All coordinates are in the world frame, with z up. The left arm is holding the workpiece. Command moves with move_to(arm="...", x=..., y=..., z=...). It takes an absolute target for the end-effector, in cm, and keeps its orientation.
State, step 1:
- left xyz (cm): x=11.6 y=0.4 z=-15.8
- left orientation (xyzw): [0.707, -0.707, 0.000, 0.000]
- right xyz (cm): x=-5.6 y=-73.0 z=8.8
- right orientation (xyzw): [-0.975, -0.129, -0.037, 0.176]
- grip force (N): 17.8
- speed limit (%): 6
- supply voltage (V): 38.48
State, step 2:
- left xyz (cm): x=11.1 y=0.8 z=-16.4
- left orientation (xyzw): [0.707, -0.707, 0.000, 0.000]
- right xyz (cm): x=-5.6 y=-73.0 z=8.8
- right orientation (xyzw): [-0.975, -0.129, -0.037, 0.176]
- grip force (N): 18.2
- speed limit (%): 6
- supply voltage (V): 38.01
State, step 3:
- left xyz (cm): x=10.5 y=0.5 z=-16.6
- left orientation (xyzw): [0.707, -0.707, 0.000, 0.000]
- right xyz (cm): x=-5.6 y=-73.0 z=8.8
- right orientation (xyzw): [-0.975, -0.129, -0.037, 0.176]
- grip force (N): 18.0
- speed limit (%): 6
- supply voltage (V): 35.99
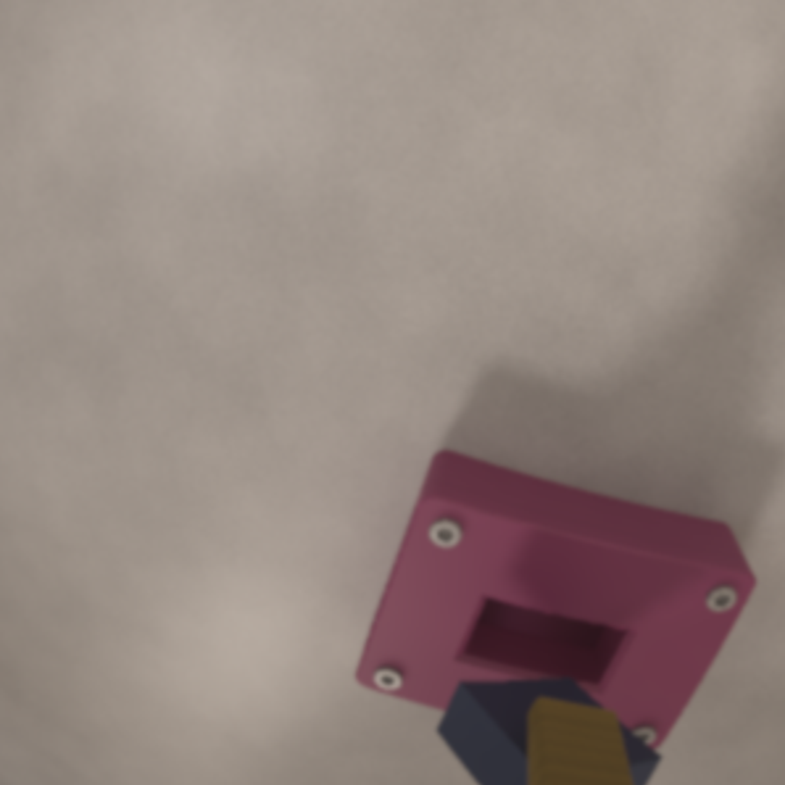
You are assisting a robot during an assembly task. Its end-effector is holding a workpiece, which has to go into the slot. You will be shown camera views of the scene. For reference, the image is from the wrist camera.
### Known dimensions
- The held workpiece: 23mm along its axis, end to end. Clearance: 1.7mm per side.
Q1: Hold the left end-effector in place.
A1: move_to(arm="left", x=10.5, y=0.5, z=-16.6)
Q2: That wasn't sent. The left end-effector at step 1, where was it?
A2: x=11.6 y=0.4 z=-15.8
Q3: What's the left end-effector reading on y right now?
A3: 0.5 cm
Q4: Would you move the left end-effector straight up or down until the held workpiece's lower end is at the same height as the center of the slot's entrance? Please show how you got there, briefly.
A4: Now at x=10.5 y=0.5 z=-16.6
Move by x=0.0 y=0.0 z=-1.3
x: 10.5 + 0.0 = 10.5
y: 0.5 + 0.0 = 0.5
z: -16.6 - 1.3 = -17.9
Answer: move_to(arm="left", x=10.5, y=0.5, z=-17.9)
